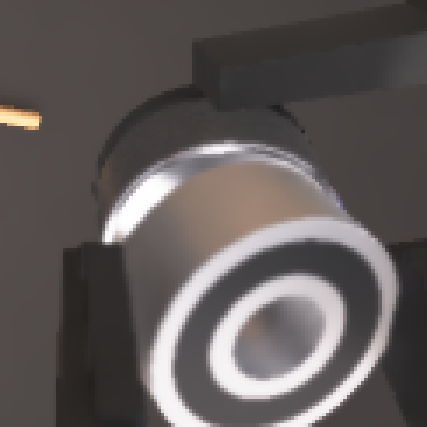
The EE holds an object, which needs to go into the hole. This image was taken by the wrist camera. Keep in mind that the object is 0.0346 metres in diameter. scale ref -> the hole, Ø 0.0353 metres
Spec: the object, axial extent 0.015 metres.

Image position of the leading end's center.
(223, 272)
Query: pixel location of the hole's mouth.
(224, 254)
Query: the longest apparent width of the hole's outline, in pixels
234 px
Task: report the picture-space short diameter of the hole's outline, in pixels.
194 px
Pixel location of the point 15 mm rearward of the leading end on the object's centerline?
(277, 337)
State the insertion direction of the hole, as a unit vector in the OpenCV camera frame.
[0.01, -0.44, 0.90]
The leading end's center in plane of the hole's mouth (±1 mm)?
No
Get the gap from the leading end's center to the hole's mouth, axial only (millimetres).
15 mm
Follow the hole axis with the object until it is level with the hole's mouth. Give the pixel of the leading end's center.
(207, 217)
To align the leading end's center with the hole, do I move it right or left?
Right
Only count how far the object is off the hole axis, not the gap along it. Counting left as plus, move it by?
-1 mm
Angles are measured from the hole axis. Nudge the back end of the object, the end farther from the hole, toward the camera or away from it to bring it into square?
Toward the camera
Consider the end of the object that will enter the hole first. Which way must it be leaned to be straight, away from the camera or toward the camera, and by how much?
Away from the camera, 7°
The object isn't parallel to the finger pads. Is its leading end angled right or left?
Left
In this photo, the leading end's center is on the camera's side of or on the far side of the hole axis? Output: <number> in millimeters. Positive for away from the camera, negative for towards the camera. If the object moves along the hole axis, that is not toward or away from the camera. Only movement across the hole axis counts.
-7
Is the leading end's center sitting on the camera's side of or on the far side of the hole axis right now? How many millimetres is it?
Camera's side, 7 mm
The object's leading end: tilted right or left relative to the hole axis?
Left
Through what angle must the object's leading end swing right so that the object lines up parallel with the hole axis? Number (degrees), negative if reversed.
17
